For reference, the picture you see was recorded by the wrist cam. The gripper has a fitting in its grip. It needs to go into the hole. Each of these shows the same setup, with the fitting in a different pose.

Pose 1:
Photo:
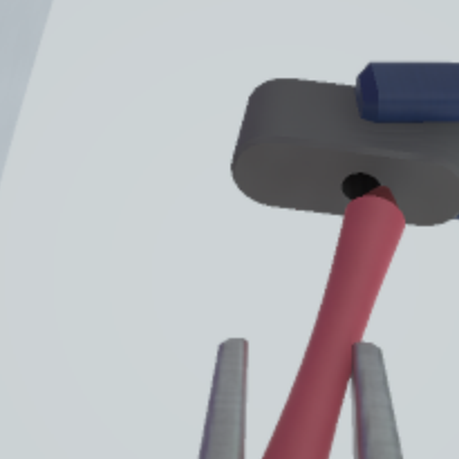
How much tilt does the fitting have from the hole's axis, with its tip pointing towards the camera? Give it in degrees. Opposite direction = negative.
0
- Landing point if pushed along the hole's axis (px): (384,184)
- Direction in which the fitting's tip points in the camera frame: [0.27, -0.69, 0.67]

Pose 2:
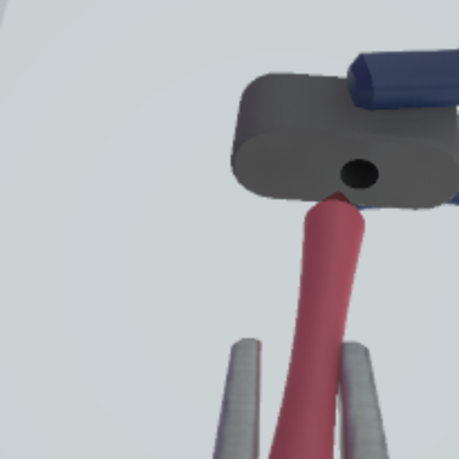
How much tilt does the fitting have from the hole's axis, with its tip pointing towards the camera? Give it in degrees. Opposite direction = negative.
-3
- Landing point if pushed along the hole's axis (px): (339,172)
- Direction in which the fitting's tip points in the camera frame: [0.12, -0.66, 0.74]

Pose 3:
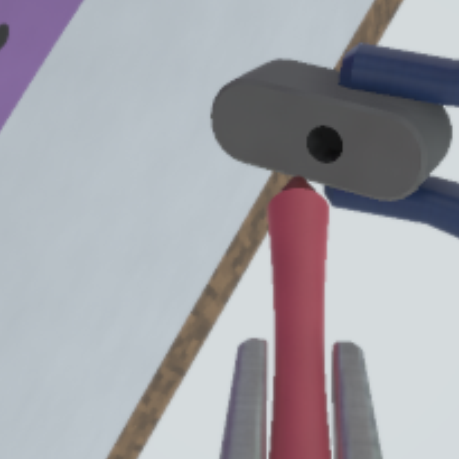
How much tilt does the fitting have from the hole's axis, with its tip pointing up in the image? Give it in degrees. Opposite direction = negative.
22
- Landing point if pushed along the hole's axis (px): (319,164)
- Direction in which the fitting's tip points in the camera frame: [0.00, -0.73, 0.68]

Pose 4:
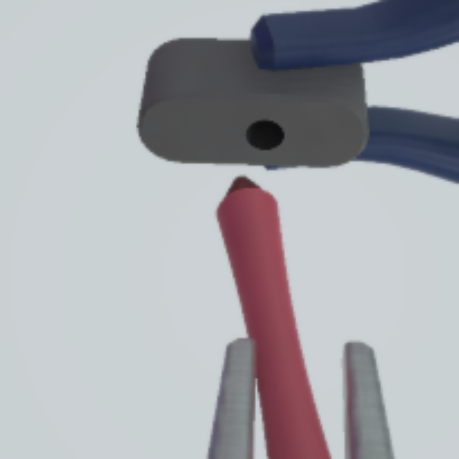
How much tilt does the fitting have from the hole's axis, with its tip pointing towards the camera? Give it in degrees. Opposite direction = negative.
0
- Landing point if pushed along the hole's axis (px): (243,133)
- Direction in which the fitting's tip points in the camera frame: [-0.17, -0.73, 0.67]

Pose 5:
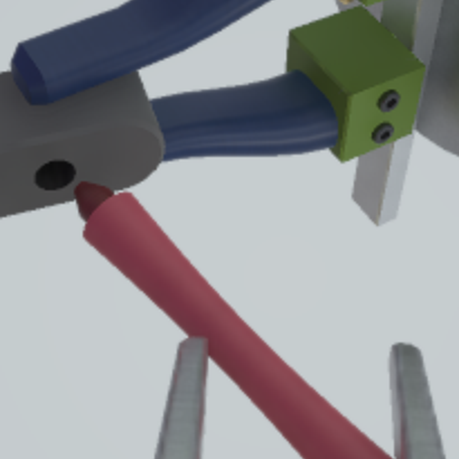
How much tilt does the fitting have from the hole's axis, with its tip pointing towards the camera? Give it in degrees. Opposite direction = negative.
10
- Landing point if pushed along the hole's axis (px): (74,169)
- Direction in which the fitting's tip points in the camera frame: [-0.68, -0.66, 0.31]

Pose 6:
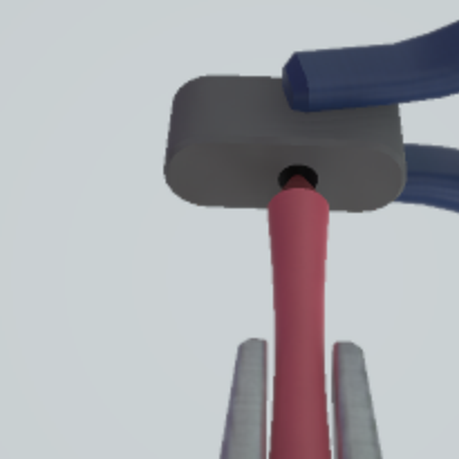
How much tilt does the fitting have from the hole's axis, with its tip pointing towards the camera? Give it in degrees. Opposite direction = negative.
0
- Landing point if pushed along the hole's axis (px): (298,179)
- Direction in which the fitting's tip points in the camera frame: [0.00, -0.73, 0.68]

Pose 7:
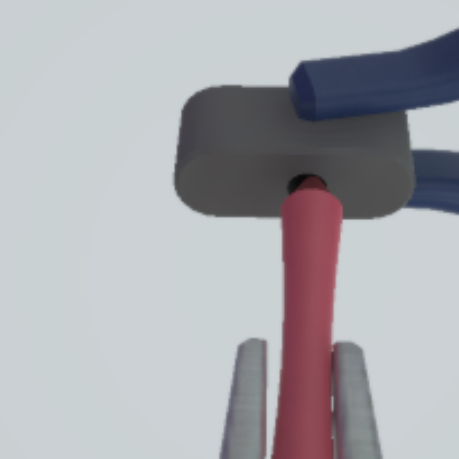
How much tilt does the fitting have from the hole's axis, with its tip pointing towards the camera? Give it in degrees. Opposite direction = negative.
0
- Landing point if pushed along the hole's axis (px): (312,181)
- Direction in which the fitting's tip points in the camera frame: [0.04, -0.73, 0.69]

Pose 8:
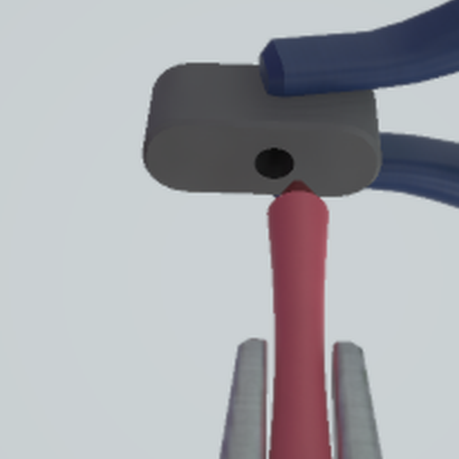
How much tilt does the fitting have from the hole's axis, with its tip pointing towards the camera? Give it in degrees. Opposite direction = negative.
0
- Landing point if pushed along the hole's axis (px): (297,169)
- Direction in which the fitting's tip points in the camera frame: [0.00, -0.71, 0.70]
